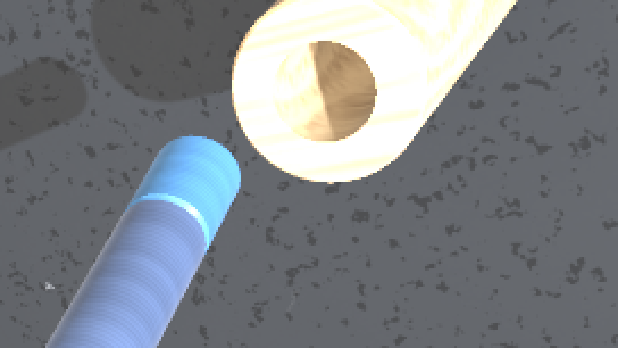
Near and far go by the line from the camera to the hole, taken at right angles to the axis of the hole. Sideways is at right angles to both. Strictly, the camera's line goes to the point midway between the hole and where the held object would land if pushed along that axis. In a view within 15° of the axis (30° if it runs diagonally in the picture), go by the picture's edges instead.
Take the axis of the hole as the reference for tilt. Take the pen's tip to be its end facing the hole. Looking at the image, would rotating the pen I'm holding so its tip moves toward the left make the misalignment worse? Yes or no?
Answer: Yes
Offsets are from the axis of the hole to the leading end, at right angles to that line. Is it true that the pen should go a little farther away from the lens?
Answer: No
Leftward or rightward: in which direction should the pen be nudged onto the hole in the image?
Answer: Rightward
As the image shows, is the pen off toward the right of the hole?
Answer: No
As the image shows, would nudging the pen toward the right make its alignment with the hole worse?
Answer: No
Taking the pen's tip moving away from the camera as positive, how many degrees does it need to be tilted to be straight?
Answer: 2°
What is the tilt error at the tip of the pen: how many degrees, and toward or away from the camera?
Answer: 2° toward the camera
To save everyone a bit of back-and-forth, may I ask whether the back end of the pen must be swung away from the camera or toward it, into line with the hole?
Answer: Toward
